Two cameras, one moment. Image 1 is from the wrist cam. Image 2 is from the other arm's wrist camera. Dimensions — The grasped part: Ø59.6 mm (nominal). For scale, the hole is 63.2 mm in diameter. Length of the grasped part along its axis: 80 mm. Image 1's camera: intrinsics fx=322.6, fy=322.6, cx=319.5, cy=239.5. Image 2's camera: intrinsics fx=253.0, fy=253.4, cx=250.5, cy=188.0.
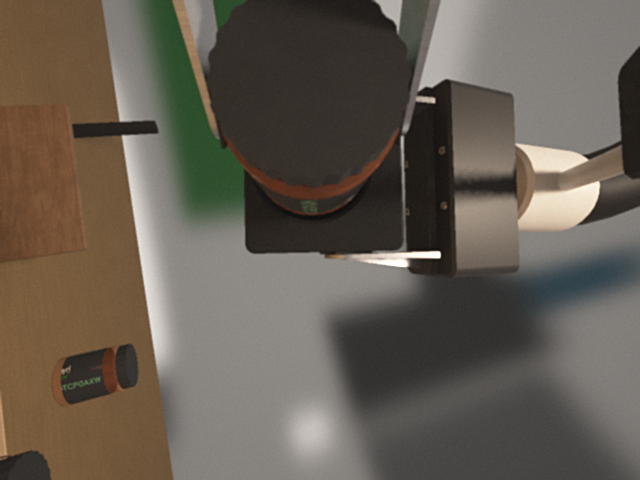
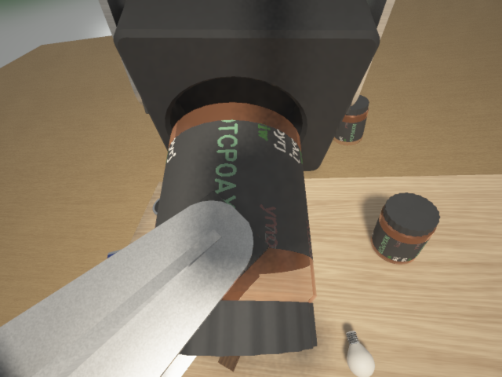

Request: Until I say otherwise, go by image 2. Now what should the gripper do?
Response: It's lined up and straight, so push it straight in.
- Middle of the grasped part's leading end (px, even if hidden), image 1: [311, 158]
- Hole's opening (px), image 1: [311, 162]
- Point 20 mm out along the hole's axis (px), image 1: [311, 151]
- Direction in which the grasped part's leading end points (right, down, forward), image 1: [-0.02, 0.03, 1.00]
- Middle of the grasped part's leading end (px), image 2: [236, 146]
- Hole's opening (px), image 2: [237, 134]
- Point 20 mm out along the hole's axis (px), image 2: [236, 169]
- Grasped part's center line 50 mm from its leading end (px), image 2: [233, 252]
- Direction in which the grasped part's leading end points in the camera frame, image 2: [0.00, -0.90, 0.44]
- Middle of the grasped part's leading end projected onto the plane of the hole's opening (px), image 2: [236, 134]
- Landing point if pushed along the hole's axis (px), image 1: [311, 162]
